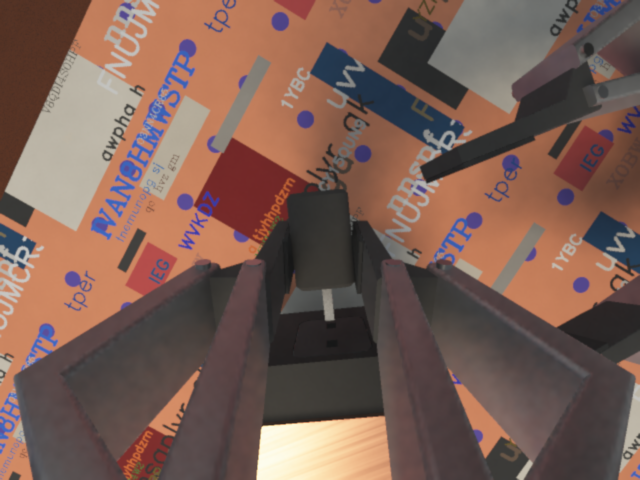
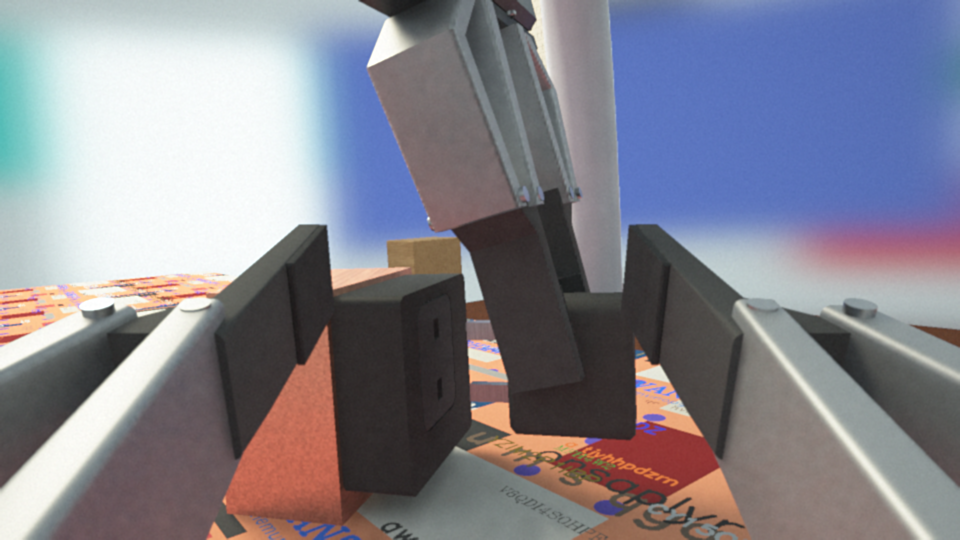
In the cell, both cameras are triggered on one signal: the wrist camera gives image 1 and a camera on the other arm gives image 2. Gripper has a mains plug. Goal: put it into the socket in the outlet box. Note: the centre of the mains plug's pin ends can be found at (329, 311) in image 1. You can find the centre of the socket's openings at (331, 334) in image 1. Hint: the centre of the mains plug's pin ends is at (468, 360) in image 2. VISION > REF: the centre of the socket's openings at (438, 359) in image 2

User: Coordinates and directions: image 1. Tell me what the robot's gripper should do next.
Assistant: It's lined up and straight, so guide it straight in.
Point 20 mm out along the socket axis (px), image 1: (327, 294)
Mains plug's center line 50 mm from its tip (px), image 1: (319, 208)
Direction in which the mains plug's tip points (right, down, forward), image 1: [0.10, 0.99, 0.11]
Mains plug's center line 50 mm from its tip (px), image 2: (613, 363)
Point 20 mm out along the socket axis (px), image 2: (491, 360)
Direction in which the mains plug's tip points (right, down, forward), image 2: [-0.96, 0.02, 0.28]
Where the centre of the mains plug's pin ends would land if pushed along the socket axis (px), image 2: (437, 360)
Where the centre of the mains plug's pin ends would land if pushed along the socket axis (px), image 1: (331, 333)
